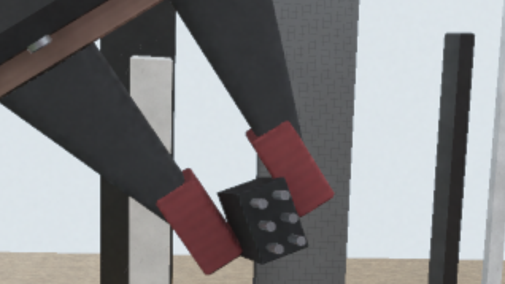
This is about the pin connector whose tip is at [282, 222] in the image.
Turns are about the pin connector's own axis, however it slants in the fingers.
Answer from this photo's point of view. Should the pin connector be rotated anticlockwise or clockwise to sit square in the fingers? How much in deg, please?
anticlockwise, 13°
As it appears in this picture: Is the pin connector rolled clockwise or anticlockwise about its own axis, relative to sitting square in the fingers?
clockwise
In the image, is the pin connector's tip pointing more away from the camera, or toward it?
toward
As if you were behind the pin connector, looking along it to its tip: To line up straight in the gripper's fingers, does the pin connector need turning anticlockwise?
no
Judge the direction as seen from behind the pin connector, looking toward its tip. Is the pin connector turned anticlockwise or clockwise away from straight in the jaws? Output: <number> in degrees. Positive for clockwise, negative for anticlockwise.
-13
